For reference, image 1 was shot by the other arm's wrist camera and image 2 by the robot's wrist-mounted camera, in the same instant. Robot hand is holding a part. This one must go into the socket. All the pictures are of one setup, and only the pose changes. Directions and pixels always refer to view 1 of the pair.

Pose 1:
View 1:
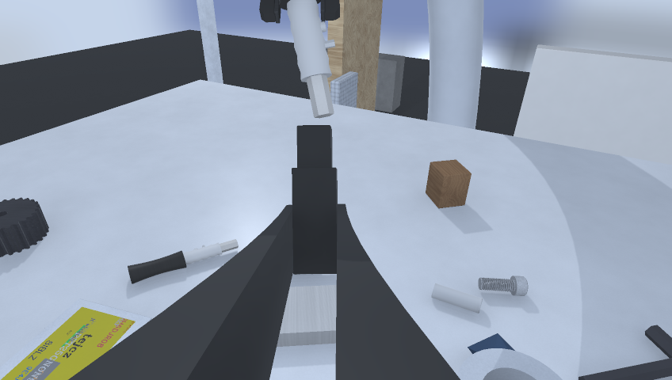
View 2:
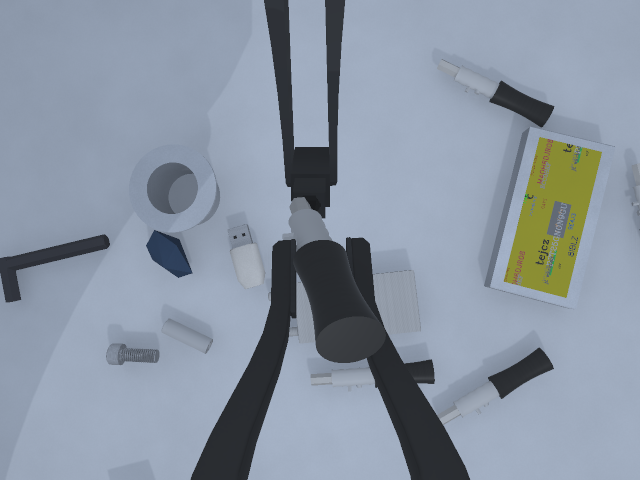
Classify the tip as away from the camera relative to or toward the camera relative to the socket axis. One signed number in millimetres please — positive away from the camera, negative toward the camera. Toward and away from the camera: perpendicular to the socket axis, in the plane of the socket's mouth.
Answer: -1.6
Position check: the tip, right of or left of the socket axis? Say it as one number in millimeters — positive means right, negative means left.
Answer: 3.0
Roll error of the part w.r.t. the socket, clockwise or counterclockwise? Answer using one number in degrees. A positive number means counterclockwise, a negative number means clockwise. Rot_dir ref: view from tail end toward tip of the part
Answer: 1
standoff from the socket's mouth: 3.3 mm

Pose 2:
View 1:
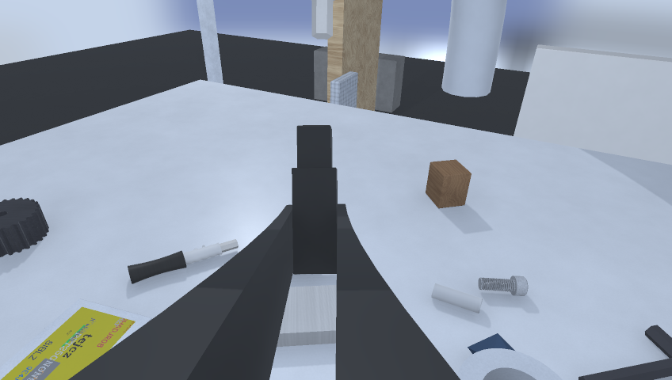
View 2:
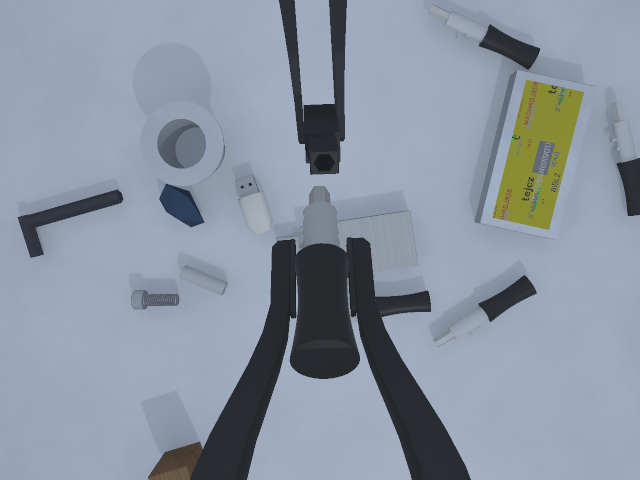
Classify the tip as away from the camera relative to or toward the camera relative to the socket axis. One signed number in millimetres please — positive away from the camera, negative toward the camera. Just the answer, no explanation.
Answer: -2.8
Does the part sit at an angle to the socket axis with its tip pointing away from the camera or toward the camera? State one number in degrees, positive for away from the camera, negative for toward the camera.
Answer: 1
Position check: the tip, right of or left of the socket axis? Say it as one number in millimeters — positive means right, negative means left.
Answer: 2.6
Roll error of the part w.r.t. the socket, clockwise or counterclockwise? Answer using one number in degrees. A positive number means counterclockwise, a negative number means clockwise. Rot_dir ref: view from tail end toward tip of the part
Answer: 0
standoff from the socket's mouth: 27.9 mm

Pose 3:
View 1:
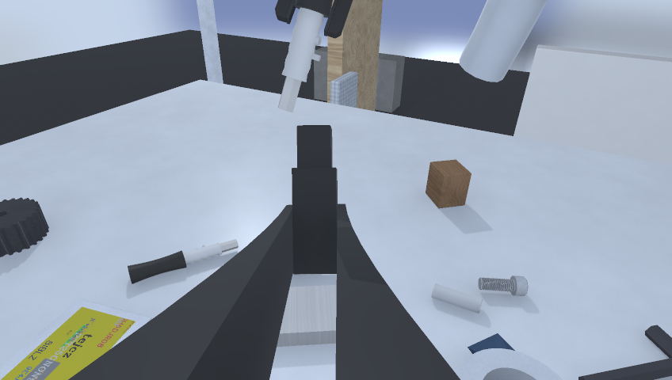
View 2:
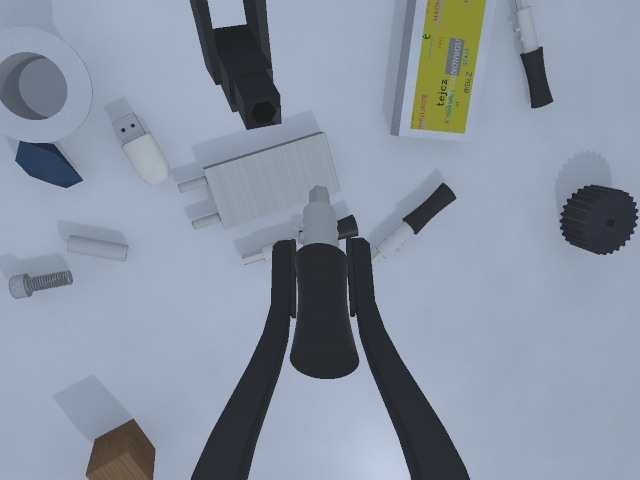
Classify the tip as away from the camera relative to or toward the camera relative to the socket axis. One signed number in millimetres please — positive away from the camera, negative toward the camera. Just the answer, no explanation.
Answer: 26.8
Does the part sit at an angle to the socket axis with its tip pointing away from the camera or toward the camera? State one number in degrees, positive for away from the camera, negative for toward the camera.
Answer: 16
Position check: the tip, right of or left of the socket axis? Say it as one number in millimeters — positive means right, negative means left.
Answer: -10.2
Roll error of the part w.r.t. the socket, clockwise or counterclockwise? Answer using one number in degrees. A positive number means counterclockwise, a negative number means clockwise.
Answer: -15
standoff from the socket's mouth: 10.3 mm

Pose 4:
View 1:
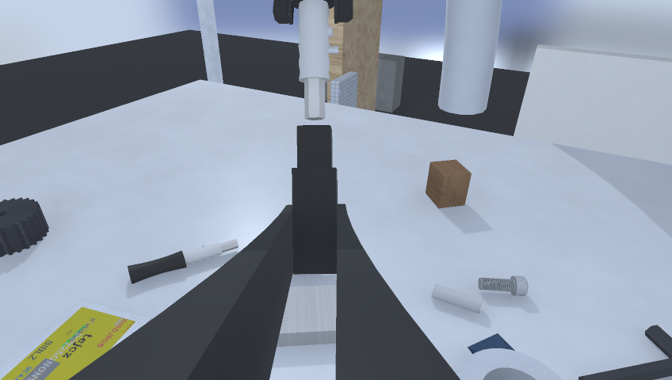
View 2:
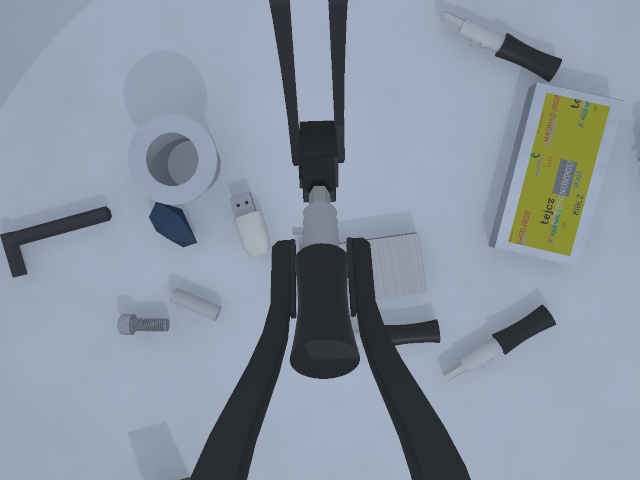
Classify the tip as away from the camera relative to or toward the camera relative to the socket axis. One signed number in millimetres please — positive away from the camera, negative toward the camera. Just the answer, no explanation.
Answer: 0.0
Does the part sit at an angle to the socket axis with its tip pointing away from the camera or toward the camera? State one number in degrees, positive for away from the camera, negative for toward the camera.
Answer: 0
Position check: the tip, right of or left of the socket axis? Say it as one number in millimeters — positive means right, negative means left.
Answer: 0.0
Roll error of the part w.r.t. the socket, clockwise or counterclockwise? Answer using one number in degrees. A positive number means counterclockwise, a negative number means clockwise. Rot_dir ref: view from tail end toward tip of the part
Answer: 0
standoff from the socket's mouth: 2.7 mm

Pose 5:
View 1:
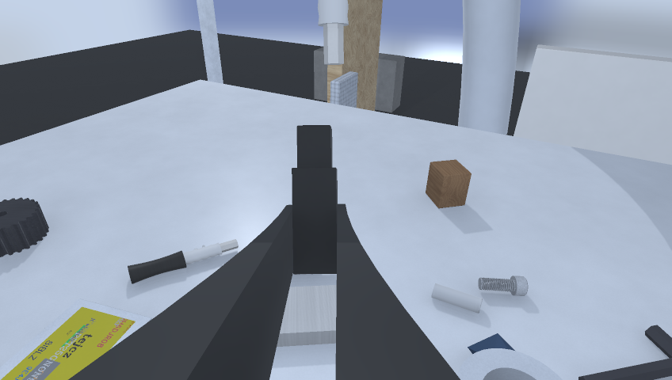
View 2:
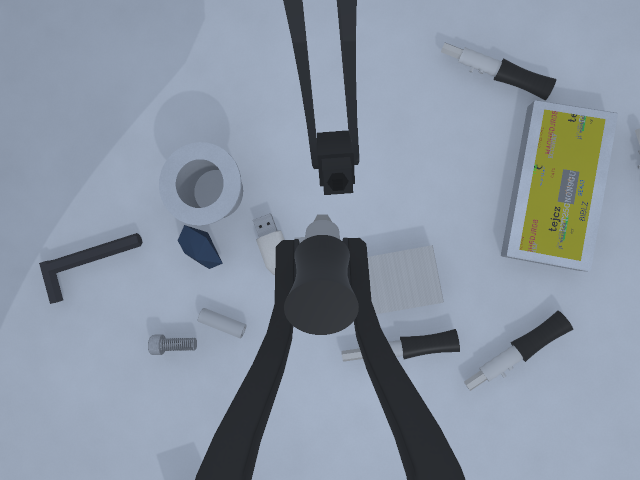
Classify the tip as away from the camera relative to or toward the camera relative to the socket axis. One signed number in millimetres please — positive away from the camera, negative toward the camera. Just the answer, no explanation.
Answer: 5.1
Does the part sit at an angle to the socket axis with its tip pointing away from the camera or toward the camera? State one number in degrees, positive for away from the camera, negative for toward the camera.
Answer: 12
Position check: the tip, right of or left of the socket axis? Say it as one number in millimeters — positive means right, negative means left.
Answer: 6.4
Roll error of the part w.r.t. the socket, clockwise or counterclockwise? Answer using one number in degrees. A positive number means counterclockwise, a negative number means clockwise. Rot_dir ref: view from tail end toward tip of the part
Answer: -3
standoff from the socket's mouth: 21.6 mm
